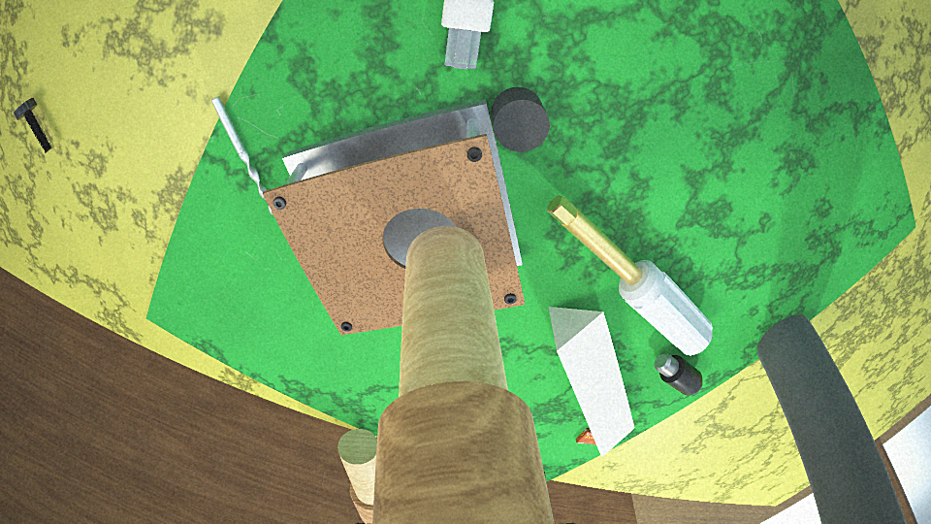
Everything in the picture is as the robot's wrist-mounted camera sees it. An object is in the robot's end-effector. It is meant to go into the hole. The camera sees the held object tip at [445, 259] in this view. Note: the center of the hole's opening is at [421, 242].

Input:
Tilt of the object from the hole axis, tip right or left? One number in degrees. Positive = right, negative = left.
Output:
-3

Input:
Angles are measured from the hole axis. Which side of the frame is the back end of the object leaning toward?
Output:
Right

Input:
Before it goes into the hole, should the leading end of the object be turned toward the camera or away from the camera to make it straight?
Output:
toward

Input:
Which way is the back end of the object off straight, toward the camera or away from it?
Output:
Toward the camera, by 4°.

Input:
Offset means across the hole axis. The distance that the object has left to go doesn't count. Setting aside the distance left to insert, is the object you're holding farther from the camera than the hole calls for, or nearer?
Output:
Farther

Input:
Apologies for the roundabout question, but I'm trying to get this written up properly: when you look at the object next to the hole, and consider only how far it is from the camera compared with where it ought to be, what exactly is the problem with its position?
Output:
It's too far from the camera

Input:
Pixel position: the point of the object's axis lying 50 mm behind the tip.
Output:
[450, 352]

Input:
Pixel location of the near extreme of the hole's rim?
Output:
[424, 208]

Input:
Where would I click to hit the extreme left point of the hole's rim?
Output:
[382, 238]

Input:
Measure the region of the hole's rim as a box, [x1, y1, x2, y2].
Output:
[382, 208, 460, 272]

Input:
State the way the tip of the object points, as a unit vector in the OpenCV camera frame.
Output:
[-0.07, -0.57, 0.82]

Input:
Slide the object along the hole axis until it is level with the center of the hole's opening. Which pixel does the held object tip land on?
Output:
[445, 255]

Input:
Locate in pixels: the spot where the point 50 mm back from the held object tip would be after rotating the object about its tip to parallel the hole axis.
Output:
[439, 359]

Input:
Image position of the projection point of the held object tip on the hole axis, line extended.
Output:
[421, 246]
